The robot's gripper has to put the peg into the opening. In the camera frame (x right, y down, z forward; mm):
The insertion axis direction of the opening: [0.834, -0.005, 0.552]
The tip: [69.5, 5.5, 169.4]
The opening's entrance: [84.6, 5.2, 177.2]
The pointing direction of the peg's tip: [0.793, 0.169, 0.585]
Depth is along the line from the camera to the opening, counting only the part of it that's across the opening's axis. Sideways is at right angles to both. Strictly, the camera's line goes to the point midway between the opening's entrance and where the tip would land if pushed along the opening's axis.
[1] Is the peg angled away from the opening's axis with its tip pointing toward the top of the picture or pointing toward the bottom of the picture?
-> Down
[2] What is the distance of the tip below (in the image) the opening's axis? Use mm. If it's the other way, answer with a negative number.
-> 0.0
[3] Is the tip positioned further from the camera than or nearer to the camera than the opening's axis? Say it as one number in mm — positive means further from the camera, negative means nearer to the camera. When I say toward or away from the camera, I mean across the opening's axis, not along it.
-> 1.9
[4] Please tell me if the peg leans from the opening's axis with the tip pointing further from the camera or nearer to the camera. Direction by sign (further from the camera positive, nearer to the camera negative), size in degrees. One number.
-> 4
